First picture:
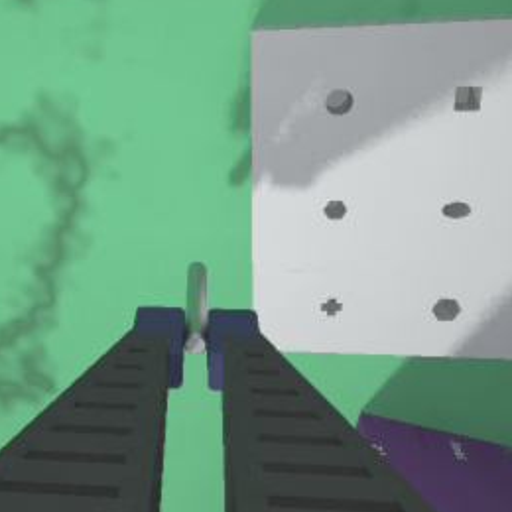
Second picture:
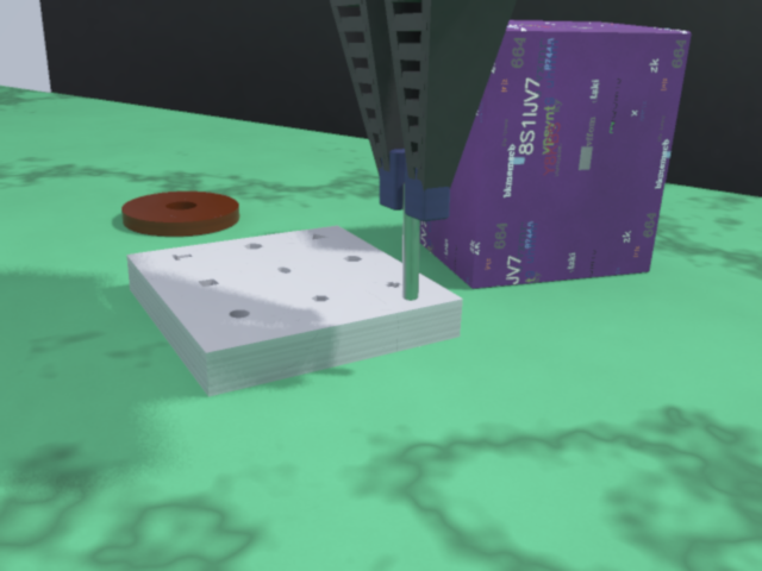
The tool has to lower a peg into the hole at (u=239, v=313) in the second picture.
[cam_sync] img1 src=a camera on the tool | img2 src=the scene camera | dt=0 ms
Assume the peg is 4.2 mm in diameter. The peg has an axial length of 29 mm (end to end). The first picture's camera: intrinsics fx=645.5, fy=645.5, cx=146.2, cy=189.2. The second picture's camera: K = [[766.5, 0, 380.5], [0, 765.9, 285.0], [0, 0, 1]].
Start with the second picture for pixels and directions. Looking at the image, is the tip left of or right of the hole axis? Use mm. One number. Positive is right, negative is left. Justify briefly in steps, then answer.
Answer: Tip at x=410, y=298, hole at x=239, y=313
Gap along the axis ≈ 9.3 mm
Pushed straight in, it lands at x=408, y=332
Its miss has a component of 169.2 px right
Scale that way ≈ 3.89 px/mm
Offset = 169.2 / 3.89 = 43.5 mm
Answer: 43.5
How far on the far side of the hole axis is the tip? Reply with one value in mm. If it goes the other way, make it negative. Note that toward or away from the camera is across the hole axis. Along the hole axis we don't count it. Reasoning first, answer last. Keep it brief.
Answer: The second picture: tip at x=410, y=298, hole at x=239, y=313
The first picture: tip at x=197, y=269, hole at x=339, y=102
Let g be the gap along the axis, d the offset away from the second picture's camera, and s the offset to the right in the second picture
s ≈ 43.5 mm
In the second picture it looks 1.9 mm out along the axis: 0.91 g + 0.4 d - 0.05 s = 1.9
In the first picture it looks 15.7 mm out along the axis: 0.24 g + 0.82 d + 0.52 s = 15.7
Solving: g = 9.4 mm, d = -11.2 mm
Answer: -11.2
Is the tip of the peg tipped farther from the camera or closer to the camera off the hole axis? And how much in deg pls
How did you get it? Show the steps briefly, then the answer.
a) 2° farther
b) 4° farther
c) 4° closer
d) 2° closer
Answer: If it were straight, the peg would be seen about 67° from end-on
It's seen about 71° from end-on
Its tail end leans 71 - 67 = 4° farther from the camera, so its tip points closer to the camera
Answer: c
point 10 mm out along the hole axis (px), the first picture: x=345, y=113
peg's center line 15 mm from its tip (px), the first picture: x=196, y=304
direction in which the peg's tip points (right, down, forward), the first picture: [0.08, -0.33, 0.94]
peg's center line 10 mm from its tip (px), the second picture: x=410, y=259
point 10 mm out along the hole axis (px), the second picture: x=238, y=278
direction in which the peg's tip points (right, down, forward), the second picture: [0.00, 0.95, 0.31]
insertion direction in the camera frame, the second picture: [-0.03, 0.93, 0.37]
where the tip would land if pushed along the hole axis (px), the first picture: x=200, y=251
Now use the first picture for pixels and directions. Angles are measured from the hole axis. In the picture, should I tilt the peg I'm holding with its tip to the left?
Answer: No
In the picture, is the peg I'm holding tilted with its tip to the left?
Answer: Yes
